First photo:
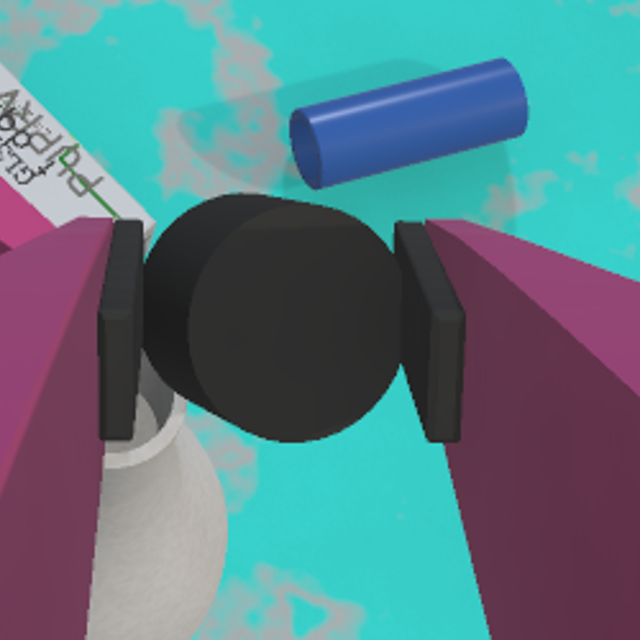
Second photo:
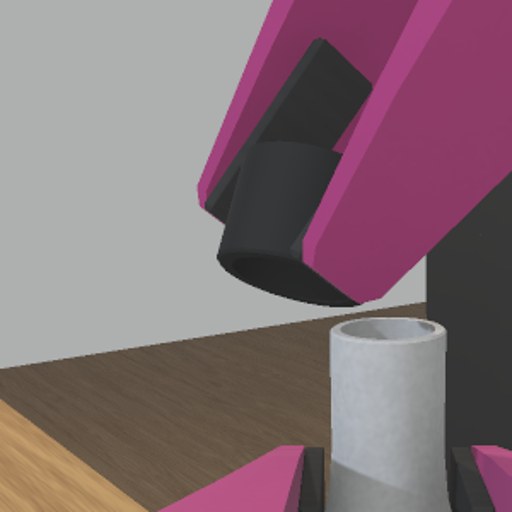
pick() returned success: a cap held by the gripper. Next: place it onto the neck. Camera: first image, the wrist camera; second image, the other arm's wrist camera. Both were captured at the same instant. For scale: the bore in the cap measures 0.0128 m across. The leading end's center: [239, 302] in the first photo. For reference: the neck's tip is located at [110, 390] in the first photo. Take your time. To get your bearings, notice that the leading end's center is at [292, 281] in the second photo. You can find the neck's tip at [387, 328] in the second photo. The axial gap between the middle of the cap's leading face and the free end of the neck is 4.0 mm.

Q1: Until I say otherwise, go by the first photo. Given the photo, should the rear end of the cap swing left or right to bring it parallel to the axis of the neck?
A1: Left

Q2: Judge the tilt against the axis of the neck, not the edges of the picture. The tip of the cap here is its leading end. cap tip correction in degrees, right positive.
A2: 21.0

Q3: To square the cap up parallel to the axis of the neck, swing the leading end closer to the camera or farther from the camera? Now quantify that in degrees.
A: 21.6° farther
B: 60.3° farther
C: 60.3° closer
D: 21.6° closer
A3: D

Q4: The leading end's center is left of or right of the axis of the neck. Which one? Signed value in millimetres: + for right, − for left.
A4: 7

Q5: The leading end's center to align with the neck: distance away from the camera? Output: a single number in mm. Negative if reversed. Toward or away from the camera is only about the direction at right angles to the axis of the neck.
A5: -8

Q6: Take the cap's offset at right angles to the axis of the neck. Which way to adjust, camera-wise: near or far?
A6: Near.
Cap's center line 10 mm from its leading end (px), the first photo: [293, 321]
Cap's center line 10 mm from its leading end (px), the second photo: [316, 189]
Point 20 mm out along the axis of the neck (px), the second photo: [387, 118]
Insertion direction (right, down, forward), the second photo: [0.01, 0.95, 0.33]
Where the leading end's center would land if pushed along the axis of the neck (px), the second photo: [293, 319]
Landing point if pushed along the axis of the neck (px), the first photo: [231, 320]

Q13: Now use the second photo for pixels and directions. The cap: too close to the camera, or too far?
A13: Too far
